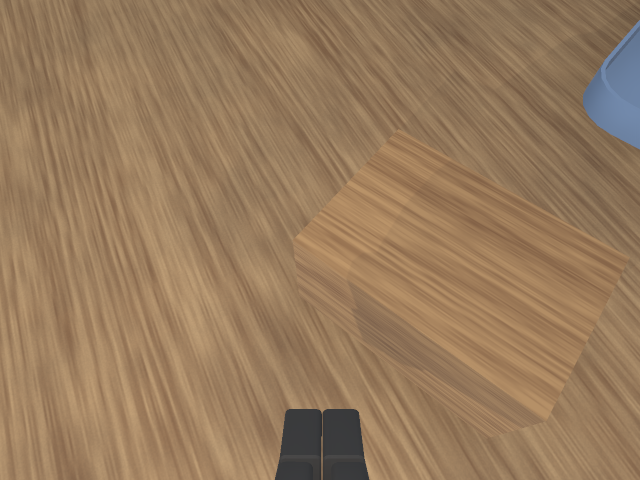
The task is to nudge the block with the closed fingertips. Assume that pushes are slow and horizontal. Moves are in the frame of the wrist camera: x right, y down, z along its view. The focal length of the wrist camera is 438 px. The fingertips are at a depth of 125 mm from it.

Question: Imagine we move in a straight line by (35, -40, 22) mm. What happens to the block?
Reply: It slides along with almost no turn.
